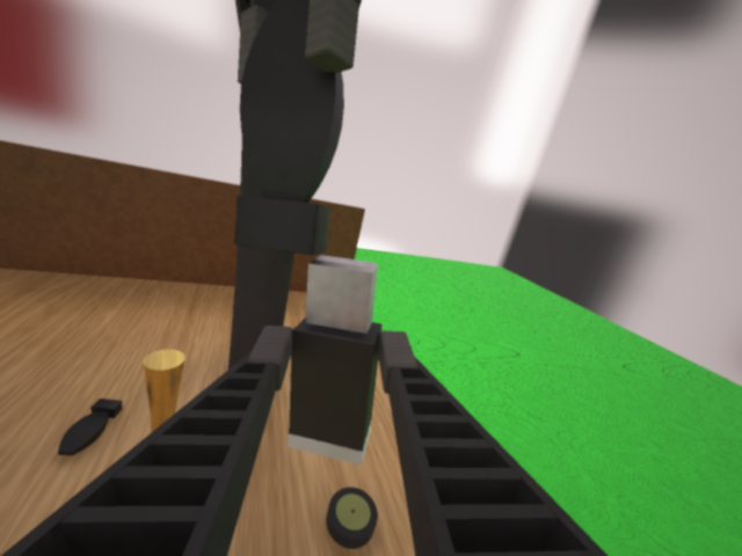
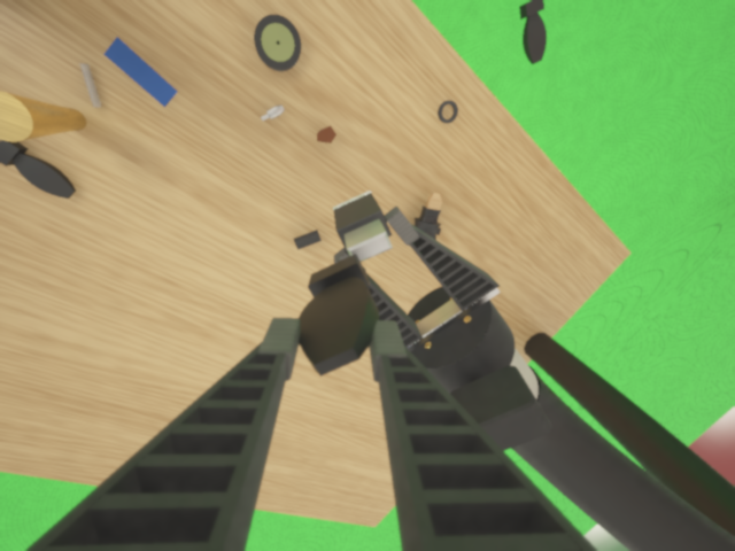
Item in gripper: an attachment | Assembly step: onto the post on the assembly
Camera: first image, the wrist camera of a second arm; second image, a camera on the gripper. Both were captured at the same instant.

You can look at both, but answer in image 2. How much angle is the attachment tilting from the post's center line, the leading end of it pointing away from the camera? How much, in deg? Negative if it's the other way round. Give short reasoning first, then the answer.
Leading end at [339, 275]
50 mm back along its center line: [337, 321]
If it were straight, that would be at [345, 334]
The difference has a component of 13.6 px closer to the camera
At about 2.09 px/mm, that's 13.6 / 2.09 = 6.5 mm
Its back end leans asin(6.5 / 50) = 7° that way, so its leading end points farther from the camera
=> 7
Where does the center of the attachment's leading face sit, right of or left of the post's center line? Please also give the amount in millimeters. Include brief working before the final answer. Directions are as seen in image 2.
Leading end at [339, 275], post at [370, 249]
Gap along the axis ≈ 2.5 mm
Pushed straight on, it lands at [339, 273]
Its miss has a component of 35.6 px left
Scale that way ≈ 1.88 px/mm
Offset = 35.6 / 1.88 = 18.9 mm
=> Left, 18.9 mm
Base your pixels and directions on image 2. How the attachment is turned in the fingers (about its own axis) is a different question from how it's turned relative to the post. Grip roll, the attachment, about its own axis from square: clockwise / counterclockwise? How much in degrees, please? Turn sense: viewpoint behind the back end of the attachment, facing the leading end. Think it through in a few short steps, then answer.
Across its leading end, its midline runs from [316, 286] to [362, 265]
Square in the fingers, that would run from [313, 274] to [364, 276]
So it's rolled about 29° counterclockwise
=> Counterclockwise, 29°
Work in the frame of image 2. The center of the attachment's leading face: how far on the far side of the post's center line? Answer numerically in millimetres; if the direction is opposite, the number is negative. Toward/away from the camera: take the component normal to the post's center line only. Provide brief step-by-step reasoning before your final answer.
Image 2: leading end at [339, 275], post at [370, 249]
Image 1: leading end at [282, 249], post at [344, 260]
Let g be the gap along the axis, d the offset away from image 2's camera, and s the offset to the right in image 2
s ≈ -19.0 mm
In image 2 it looks 7.6 mm out along the axis: 0.41 g + 0.9 d + 0.13 s = 7.6
In image 1 it looks 2.4 mm out along the axis: 0.97 g - 0.21 d - 0.11 s = 2.4
Solving: g = 2.5 mm, d = 10.1 mm
=> 10.1
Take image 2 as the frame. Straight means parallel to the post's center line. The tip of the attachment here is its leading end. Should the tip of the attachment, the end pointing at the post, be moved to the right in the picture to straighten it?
No
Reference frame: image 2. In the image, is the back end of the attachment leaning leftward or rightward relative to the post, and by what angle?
Leftward, 2°
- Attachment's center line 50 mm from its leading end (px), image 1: [294, 93]
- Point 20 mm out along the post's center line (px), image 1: [348, 202]
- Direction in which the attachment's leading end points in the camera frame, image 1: [-0.12, 0.98, 0.14]
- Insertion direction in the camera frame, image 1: [-0.09, 0.96, 0.27]
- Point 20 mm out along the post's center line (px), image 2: [376, 266]
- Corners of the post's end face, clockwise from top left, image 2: [350, 251], [384, 235], [390, 248], [356, 262]
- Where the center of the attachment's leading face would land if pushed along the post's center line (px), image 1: [281, 256]
